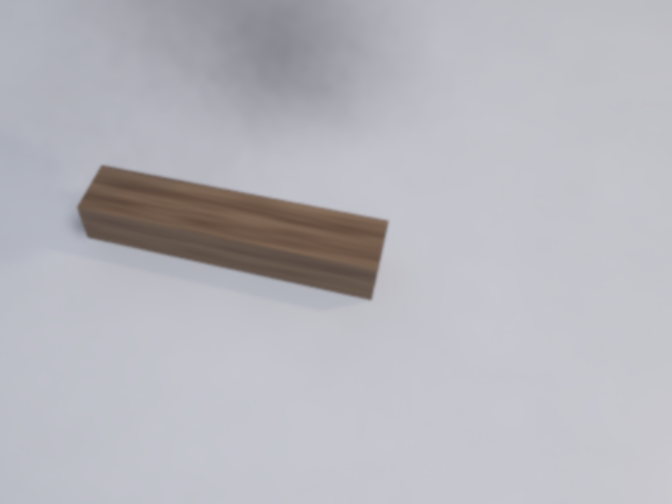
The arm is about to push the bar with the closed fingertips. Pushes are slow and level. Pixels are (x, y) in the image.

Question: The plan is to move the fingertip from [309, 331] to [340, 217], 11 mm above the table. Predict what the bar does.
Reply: It slides, and turns counterclockwise by about 30° (seen from above).
